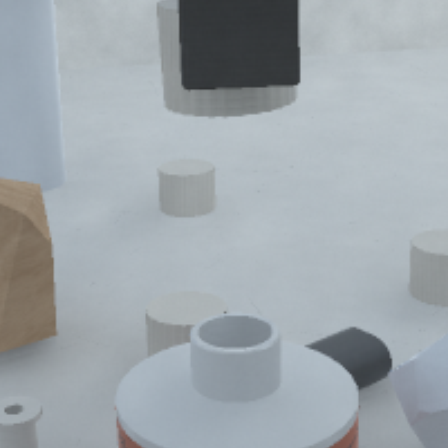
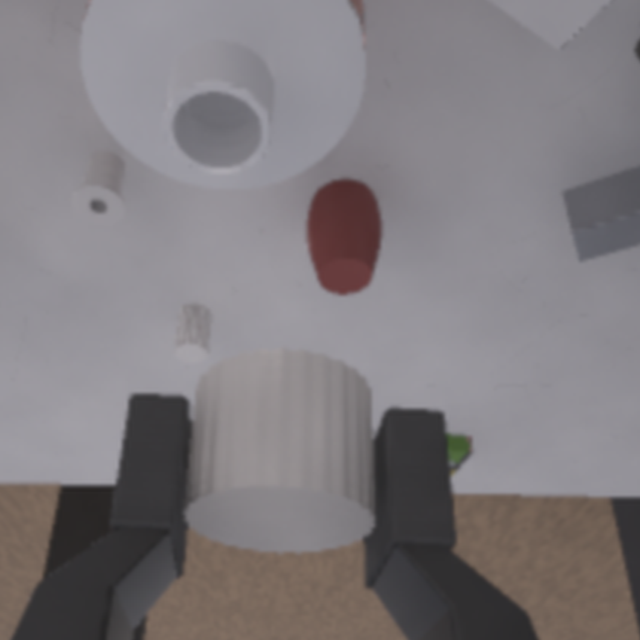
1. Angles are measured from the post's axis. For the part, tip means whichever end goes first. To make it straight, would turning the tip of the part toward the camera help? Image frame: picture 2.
No

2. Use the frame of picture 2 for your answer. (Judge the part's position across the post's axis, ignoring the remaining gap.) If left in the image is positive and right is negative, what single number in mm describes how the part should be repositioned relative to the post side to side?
+16.4 mm

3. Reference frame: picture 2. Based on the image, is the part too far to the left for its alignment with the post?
No
